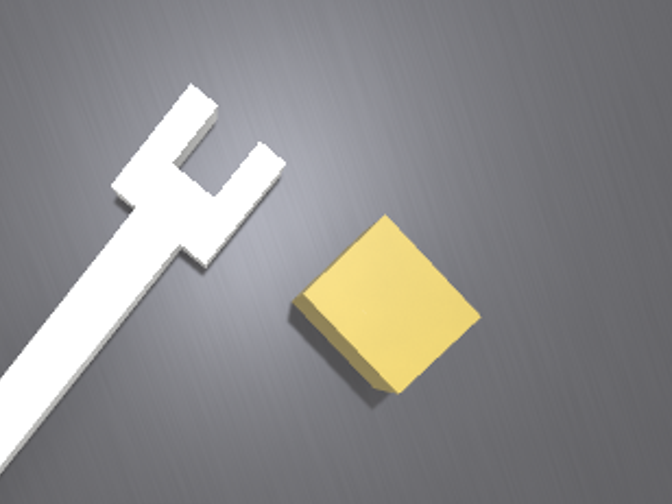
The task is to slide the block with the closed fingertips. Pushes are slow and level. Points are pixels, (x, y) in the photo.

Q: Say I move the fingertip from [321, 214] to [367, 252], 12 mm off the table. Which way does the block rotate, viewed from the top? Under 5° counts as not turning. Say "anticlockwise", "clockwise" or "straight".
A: clockwise

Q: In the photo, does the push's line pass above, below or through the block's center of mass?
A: Above it

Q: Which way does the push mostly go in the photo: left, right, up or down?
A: right
